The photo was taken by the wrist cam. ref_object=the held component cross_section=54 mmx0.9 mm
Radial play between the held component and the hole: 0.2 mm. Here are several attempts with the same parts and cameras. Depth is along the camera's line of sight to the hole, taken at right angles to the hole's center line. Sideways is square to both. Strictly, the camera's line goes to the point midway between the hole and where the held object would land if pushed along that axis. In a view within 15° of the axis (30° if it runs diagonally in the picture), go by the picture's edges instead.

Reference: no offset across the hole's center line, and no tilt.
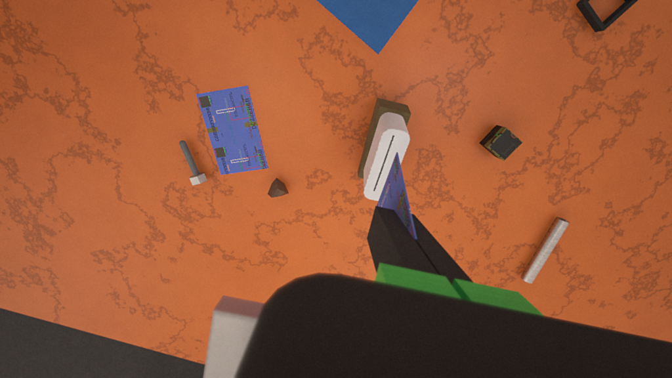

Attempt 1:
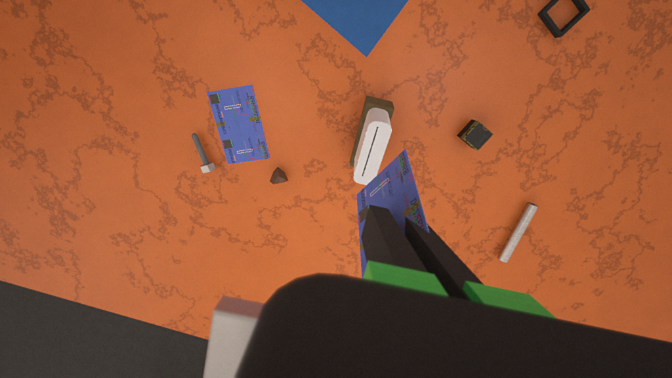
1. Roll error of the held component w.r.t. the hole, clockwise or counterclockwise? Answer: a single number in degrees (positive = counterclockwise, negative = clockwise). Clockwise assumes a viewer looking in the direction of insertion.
-23
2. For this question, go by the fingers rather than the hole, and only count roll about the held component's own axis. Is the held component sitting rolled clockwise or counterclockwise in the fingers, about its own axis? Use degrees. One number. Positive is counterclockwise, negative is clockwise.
-24
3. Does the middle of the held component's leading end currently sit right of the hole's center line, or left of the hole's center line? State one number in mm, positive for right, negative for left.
7.0
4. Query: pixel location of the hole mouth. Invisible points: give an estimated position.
(369, 152)
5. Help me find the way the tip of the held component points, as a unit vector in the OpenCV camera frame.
[0.01, -0.71, 0.71]

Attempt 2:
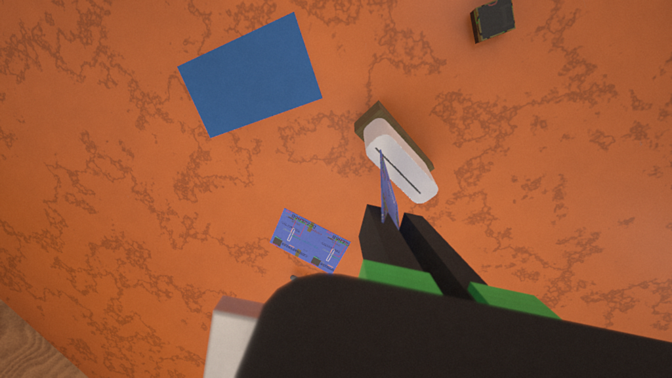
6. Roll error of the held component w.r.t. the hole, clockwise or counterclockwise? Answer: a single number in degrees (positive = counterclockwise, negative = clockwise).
-26
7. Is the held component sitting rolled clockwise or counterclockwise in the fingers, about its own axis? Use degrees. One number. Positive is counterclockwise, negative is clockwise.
31
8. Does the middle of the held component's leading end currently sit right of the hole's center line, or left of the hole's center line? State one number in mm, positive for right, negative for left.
-8.4
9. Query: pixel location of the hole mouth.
(398, 171)
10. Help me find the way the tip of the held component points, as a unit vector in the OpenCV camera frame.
[0.11, -0.63, 0.77]

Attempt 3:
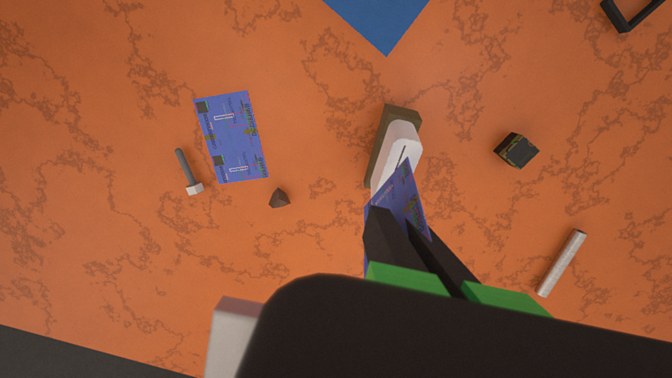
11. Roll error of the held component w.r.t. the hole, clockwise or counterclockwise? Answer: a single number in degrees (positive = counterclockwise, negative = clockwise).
-19
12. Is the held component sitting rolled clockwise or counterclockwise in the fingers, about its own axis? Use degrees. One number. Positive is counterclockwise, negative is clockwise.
-19
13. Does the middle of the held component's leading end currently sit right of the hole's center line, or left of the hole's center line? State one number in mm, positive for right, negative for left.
-7.0
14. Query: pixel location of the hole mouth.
(393, 176)
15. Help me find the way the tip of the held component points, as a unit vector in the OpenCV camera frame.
[0.08, -0.56, 0.83]

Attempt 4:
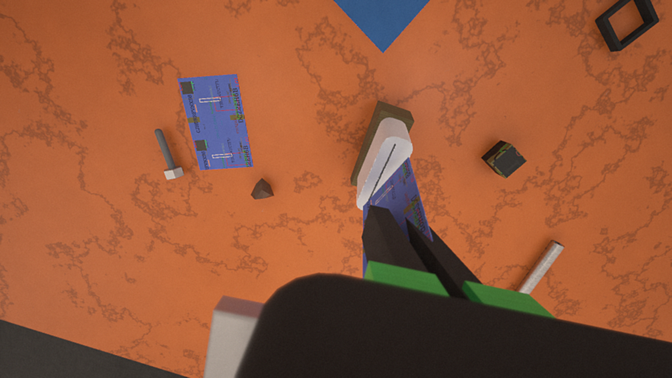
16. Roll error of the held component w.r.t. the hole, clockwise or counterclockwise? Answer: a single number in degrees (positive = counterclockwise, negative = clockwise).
-16
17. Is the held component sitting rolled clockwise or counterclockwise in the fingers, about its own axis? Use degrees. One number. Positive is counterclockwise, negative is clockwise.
-21
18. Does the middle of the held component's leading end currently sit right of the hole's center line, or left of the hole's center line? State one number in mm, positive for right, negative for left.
2.2
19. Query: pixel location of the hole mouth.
(380, 175)
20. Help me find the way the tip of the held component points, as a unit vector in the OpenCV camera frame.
[0.08, -0.56, 0.83]
